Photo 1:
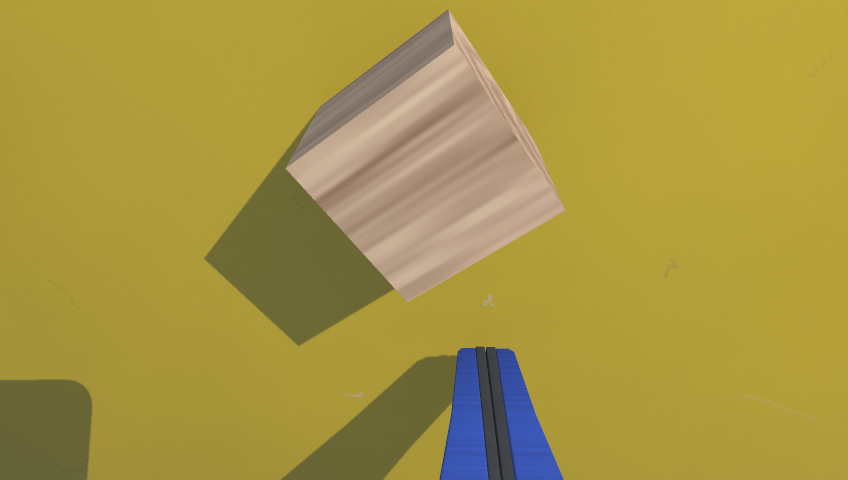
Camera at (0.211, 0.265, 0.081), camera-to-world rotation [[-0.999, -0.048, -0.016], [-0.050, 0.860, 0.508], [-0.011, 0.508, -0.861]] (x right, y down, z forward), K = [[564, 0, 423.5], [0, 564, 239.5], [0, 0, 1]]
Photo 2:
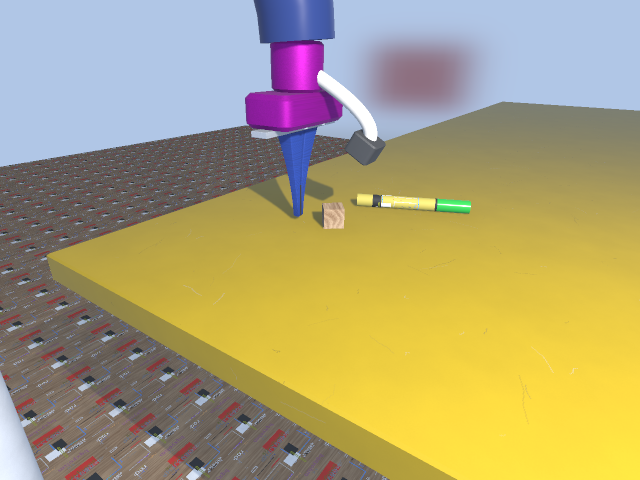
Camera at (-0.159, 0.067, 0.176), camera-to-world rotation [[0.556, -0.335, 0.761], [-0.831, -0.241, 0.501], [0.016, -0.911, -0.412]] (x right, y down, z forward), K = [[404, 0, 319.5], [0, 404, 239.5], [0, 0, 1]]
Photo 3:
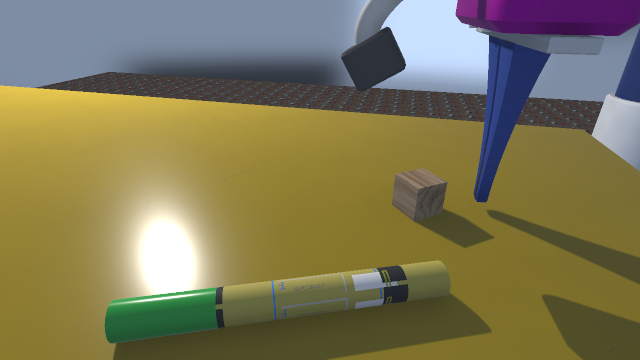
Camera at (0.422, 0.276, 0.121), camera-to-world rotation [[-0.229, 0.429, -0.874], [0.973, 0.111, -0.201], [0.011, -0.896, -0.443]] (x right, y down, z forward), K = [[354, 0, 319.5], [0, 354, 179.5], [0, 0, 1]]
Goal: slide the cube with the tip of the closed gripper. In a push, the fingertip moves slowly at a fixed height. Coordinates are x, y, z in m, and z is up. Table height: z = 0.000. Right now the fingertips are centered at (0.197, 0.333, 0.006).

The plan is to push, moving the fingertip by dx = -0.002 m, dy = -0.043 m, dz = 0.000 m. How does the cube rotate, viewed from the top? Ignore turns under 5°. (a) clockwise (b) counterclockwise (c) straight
b

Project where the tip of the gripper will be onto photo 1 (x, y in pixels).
(527, 126)

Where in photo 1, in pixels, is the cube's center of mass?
(428, 152)
